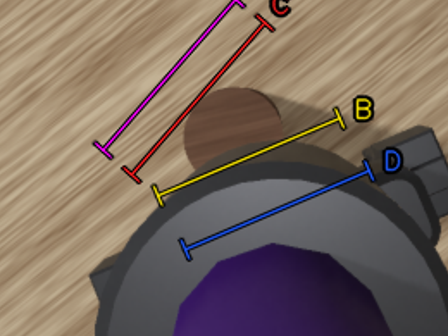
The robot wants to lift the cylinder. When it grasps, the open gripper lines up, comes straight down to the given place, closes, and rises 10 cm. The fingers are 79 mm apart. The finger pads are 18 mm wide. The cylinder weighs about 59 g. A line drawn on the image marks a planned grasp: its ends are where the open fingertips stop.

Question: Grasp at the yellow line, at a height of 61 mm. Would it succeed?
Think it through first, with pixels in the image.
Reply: Open fingertips: (157, 195) and (339, 118)
Way in: clear.
The fingers overlap it by 36 mm from their tips.
Width at the pads: 35 mm
Once gripped, the pads press on it about 10° from head-on.
Weight: about 59 g
Center of mass: (239, 130), 11 mm horizontally from the middle of where it's gripped
The pads can hold that.
Answer: Yes.
